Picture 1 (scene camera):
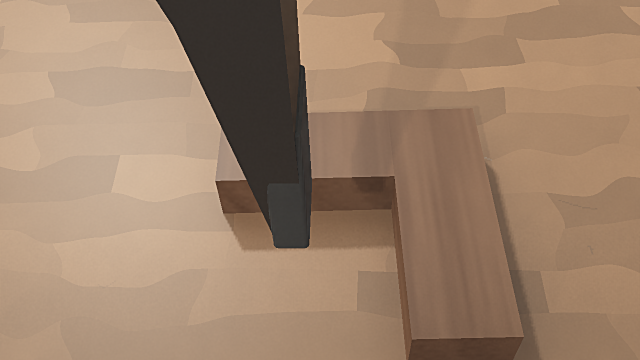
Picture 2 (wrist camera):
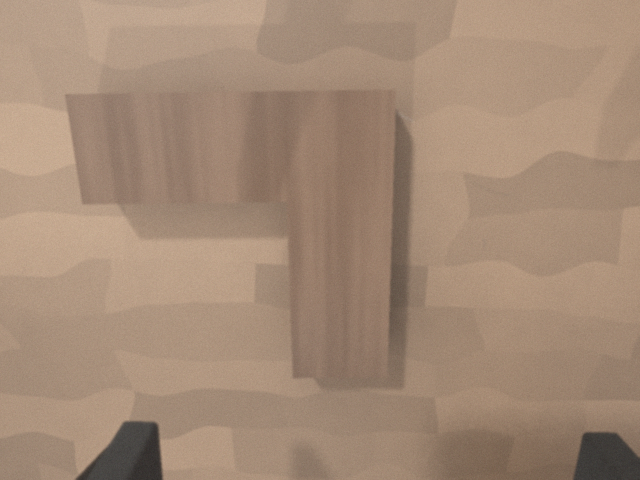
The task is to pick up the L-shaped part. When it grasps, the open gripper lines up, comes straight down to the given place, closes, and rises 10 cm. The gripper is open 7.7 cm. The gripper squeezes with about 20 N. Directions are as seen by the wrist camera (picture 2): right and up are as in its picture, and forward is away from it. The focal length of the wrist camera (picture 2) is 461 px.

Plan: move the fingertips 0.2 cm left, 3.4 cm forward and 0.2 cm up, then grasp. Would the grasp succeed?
No

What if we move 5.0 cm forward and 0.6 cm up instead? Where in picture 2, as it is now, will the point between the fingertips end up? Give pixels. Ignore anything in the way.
(350, 359)

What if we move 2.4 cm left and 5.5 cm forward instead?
(271, 375)
